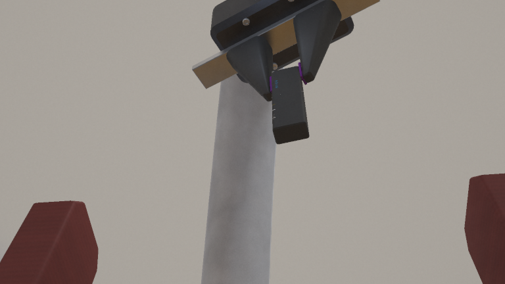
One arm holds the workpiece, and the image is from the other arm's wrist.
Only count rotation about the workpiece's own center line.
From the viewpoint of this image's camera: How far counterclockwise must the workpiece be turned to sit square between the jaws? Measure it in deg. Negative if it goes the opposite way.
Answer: 15
